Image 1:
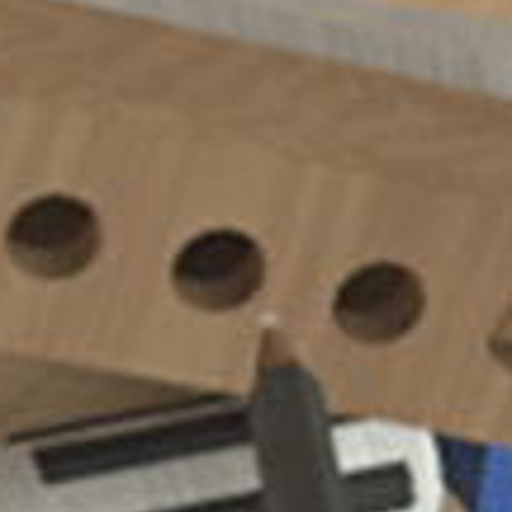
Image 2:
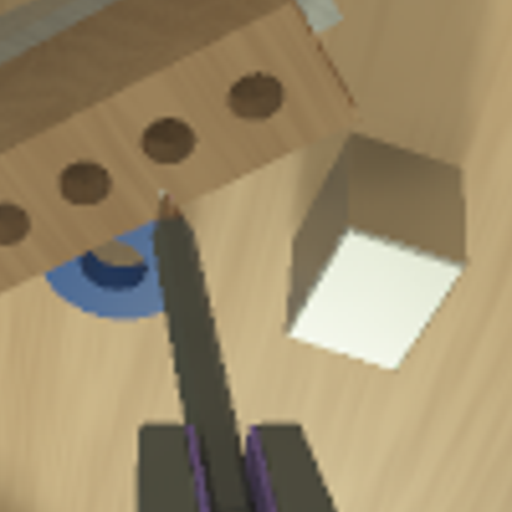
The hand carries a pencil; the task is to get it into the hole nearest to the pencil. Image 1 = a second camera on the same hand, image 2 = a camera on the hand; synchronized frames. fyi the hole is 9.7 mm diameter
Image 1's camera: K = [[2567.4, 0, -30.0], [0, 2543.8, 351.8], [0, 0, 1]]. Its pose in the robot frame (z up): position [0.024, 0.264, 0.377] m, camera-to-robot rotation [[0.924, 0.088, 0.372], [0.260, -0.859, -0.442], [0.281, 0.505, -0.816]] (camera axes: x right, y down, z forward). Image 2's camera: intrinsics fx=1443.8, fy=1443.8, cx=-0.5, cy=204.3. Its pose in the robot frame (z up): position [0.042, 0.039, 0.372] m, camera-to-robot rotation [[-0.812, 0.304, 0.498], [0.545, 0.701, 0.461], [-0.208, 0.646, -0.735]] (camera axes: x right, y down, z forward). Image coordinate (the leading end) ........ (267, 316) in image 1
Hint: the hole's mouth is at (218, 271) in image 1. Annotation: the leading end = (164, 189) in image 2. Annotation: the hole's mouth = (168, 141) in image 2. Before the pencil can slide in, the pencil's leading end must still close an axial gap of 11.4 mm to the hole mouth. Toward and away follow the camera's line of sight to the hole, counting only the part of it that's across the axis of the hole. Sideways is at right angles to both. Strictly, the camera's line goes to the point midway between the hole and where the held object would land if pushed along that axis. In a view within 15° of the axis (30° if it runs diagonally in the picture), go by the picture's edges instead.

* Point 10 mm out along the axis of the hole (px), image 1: (237, 317)
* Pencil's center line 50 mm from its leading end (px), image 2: (199, 365)
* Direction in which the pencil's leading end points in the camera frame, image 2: [0.00, -0.50, 0.87]
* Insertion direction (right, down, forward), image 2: [0.04, -0.57, 0.82]
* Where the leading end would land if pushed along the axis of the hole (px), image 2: (160, 153)
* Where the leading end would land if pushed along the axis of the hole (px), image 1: (245, 263)
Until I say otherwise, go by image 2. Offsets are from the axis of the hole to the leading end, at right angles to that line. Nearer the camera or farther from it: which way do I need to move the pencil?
Nearer the camera.
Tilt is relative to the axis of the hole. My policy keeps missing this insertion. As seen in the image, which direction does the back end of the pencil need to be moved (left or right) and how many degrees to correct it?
Left, 3 degrees
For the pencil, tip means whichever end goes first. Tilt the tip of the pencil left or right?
Right
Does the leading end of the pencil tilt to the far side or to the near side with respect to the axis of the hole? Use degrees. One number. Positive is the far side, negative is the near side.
4
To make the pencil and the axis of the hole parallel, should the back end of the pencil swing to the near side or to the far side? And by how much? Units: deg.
Far side, 4 degrees
